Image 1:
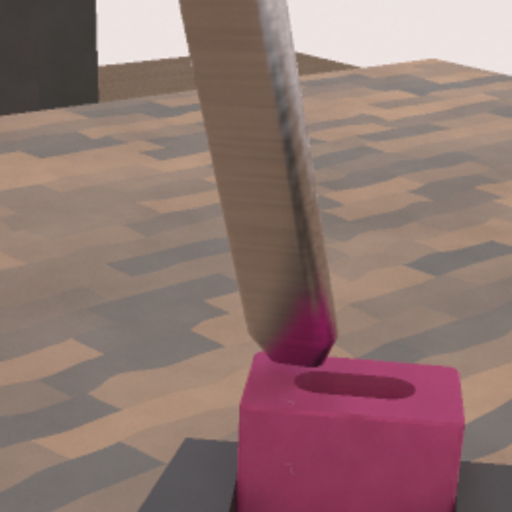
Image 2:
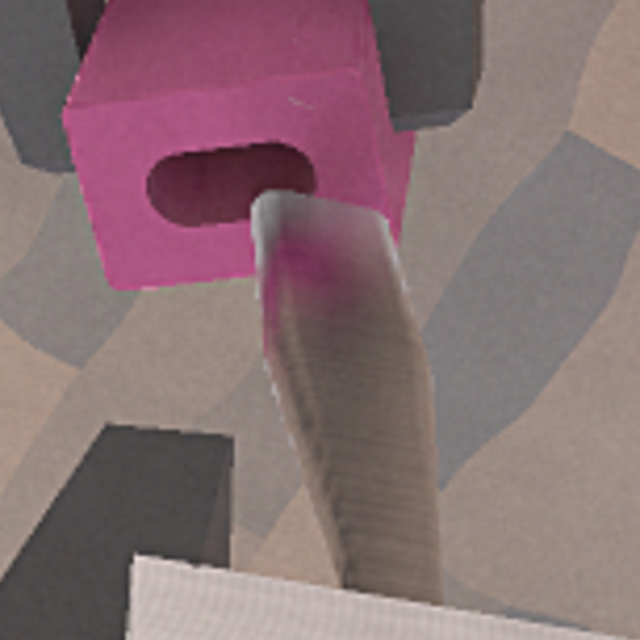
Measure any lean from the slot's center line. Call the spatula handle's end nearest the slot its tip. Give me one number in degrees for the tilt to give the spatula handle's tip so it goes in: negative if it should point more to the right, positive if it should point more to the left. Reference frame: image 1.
+11.5°
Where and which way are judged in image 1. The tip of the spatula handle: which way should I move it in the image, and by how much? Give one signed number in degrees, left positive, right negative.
11.5°
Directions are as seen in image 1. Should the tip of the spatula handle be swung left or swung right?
It should be swung left.
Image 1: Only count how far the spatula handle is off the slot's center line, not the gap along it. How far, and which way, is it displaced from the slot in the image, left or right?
7 mm left
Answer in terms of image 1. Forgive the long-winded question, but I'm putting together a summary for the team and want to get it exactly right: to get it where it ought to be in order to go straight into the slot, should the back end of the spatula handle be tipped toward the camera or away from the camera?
Away
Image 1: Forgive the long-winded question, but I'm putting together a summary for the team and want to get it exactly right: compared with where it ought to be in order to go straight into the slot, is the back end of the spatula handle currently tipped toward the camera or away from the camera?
Toward
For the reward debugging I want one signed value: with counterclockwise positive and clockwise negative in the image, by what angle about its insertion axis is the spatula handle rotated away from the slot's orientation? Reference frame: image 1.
-22.8°
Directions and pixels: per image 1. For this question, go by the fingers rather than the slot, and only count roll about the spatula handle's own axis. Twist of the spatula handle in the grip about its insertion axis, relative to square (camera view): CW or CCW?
CW
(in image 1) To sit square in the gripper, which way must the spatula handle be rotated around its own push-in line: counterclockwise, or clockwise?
It must be rotated counterclockwise, by 7.9 degrees.
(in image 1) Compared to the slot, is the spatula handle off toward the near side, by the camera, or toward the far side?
Toward the far side, 3 mm.
